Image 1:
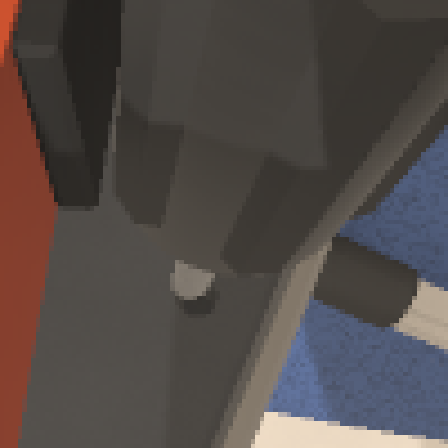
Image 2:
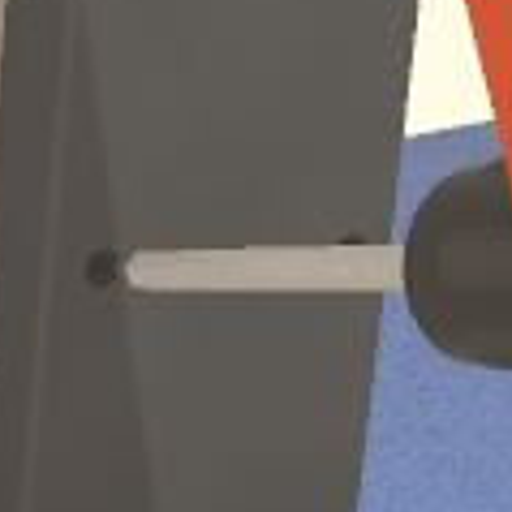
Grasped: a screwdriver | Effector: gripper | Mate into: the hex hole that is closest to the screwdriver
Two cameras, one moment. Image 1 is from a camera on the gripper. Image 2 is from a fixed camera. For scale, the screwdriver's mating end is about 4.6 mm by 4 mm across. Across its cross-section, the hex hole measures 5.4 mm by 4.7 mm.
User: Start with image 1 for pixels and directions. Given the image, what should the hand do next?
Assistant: Tilt the screwdriver's tail end 5 degrees left and 14 degrees farther from the camera, pivoting on its tip. Twist it 17 degrees clockwise, as seen from its tail end. Move the screwdriver 1 mm right. Then push it straight in.
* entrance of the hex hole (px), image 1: (197, 297)
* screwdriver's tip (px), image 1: (188, 283)
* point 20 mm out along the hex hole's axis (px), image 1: (190, 232)
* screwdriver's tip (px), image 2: (140, 270)
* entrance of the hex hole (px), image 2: (102, 268)
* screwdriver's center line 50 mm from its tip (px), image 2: (402, 267)
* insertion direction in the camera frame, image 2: [-0.58, -0.26, 0.77]
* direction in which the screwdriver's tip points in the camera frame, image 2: [-0.42, -0.09, 0.90]
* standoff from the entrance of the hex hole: 6 mm
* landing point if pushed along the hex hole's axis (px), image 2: (107, 262)
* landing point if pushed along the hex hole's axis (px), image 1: (190, 300)
